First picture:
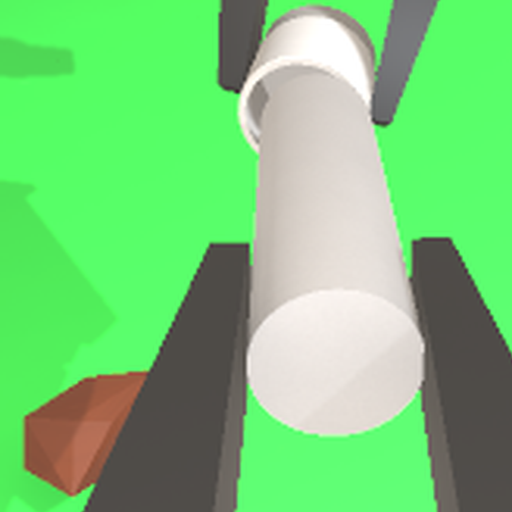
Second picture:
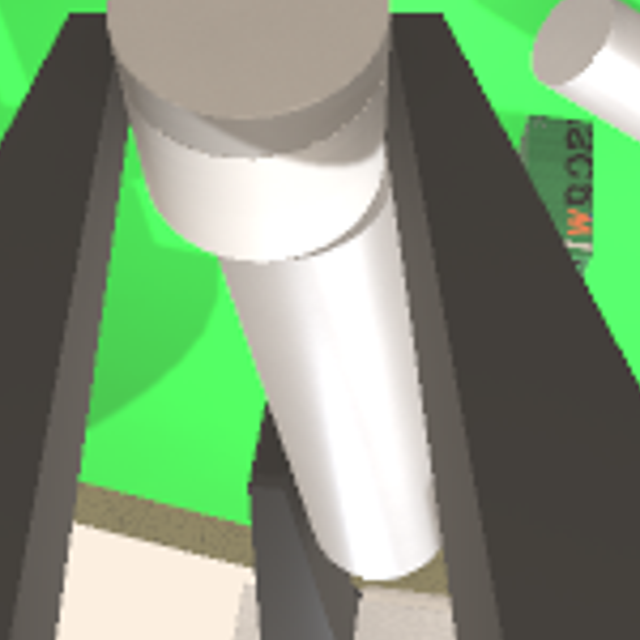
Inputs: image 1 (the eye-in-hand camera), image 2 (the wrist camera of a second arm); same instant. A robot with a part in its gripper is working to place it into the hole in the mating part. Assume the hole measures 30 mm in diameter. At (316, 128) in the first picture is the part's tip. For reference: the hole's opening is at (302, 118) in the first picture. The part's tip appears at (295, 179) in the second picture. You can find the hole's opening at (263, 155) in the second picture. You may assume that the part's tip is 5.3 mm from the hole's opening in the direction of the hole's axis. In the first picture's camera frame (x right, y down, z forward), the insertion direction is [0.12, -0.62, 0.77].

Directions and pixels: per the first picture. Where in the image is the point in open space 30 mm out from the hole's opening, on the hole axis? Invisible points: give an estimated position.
(284, 178)

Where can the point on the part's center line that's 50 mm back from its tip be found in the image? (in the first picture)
(323, 215)

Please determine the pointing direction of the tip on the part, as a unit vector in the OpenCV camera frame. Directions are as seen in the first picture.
[-0.04, -0.52, 0.85]

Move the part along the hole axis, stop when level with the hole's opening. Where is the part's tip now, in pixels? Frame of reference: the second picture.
(293, 160)

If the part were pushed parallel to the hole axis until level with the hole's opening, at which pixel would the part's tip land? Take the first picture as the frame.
(318, 118)

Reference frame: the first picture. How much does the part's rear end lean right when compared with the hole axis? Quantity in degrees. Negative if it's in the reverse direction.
7

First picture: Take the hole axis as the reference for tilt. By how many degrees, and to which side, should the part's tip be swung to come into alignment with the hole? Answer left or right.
7 degrees, right

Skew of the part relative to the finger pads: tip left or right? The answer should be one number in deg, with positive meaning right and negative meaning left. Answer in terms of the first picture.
-2

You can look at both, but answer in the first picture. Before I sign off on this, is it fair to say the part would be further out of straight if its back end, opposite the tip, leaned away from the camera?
No
